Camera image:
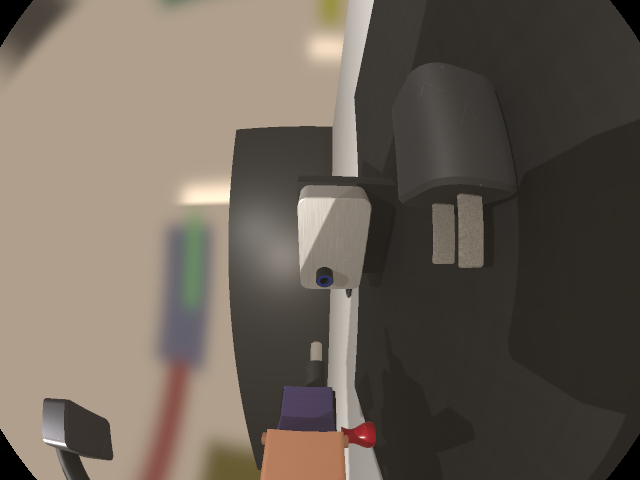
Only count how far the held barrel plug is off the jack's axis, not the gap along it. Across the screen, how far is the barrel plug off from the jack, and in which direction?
4.4 mm to the left
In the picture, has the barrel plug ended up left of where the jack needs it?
Yes
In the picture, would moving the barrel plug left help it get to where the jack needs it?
No
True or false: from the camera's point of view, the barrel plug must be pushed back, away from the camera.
False
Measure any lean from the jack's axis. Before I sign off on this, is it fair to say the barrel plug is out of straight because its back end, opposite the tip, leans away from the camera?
Yes
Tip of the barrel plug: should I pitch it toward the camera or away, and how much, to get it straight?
Away, 8°
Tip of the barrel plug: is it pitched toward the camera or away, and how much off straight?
Toward, 8°
